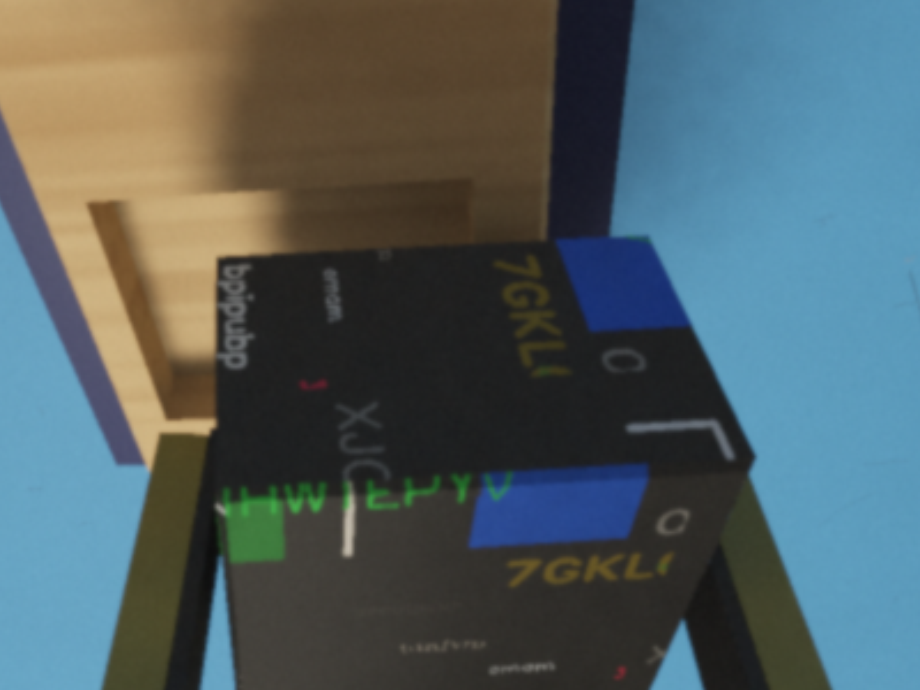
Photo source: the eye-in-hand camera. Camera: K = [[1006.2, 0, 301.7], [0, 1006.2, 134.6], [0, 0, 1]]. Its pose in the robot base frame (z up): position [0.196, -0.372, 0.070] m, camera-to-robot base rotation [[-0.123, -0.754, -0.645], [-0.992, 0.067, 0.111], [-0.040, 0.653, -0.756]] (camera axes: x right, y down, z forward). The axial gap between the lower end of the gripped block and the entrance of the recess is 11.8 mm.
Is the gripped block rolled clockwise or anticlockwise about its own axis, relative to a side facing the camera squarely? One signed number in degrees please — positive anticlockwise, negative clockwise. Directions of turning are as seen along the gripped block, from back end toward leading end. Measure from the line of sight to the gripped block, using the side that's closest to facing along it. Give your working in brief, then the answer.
Across its leading end, its midline runs from (233, 389) to (600, 369)
Square to the camera, that would run from (238, 411) to (603, 347)
So it's rolled about 11° clockwise
Answer: -11

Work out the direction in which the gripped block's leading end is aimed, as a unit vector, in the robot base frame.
[-0.04, 0.11, -0.99]

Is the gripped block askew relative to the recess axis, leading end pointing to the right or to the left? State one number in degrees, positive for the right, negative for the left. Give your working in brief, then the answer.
Leading end at (418, 379)
20 mm back along its center line: (454, 564)
If it were straight, that would be at (429, 571)
The difference has a component of 24.4 px to the right
At about 11.57 px/mm, that's 24.4 / 11.57 = 2.1 mm
Its back end leans asin(2.1 / 20) = 6° that way, so its leading end points to the left
Answer: -6

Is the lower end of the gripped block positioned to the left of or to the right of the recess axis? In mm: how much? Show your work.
Leading end at (418, 379), recess at (299, 315)
Gap along the axis ≈ 11.8 mm
Pushed straight in, it lands at (413, 290)
Its miss has a component of 114.6 px to the right
Scale that way ≈ 8.87 px/mm
Offset = 114.6 / 8.87 = 12.9 mm
Answer: Right, 12.9 mm

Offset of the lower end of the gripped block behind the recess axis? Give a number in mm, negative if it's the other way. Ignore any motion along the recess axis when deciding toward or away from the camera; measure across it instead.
-4.4

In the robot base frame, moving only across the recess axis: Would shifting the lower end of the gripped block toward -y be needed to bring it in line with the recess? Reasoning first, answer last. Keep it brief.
Move to the right ≈ -12.9 mm, along [-0.09, -1.00, 0.00]
Move away from the viewer ≈ 4.4 mm, along [-1.00, 0.09, 0.00]
y: -12.9 × -1.0 + 4.4 × 0.09 = 13.3 mm
Answer: No

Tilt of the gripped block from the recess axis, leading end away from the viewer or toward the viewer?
Away

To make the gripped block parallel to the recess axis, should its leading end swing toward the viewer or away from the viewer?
Toward

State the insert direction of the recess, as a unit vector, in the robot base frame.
[0.00, 0.00, -1.00]

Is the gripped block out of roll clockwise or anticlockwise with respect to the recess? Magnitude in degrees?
Clockwise, 7°

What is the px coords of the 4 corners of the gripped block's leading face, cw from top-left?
(223, 256), (637, 235), (571, 476), (241, 496)

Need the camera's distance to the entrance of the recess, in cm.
11.7 cm

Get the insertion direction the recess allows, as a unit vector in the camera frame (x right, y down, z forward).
[0.04, -0.65, 0.76]

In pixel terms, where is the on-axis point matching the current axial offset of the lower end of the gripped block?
(294, 402)
